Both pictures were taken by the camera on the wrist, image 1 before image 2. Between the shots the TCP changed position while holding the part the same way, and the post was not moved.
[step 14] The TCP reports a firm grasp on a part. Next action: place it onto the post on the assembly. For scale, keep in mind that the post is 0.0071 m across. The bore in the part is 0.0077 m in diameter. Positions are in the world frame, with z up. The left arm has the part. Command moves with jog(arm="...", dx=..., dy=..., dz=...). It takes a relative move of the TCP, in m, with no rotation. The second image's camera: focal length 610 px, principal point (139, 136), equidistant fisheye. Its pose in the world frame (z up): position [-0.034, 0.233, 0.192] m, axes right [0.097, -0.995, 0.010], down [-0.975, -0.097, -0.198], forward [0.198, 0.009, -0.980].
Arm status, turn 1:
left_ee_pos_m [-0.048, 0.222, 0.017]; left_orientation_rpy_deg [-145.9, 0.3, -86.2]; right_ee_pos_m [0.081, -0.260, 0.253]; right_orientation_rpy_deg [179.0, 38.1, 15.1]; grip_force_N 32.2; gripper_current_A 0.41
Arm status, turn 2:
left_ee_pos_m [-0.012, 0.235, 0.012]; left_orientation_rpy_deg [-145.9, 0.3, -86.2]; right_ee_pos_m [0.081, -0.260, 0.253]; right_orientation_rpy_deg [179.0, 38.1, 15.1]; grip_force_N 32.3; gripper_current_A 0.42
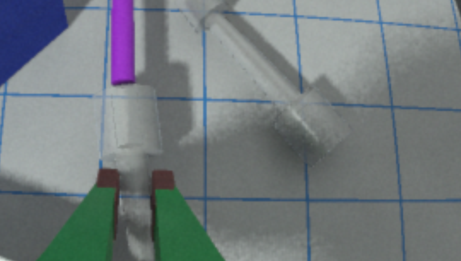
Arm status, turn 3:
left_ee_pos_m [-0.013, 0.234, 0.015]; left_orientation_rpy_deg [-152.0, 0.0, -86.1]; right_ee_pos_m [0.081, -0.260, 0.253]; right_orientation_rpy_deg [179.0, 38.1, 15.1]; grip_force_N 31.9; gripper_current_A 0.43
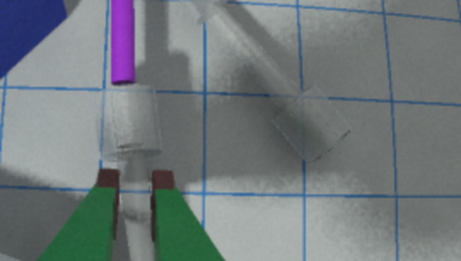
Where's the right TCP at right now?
[0.081, -0.260, 0.253]

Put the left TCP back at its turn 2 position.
jog(arm="left", dx=0.001, dy=0.001, dz=-0.003)

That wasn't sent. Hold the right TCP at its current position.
jog(arm="right", dx=0.000, dy=0.000, dz=0.000)
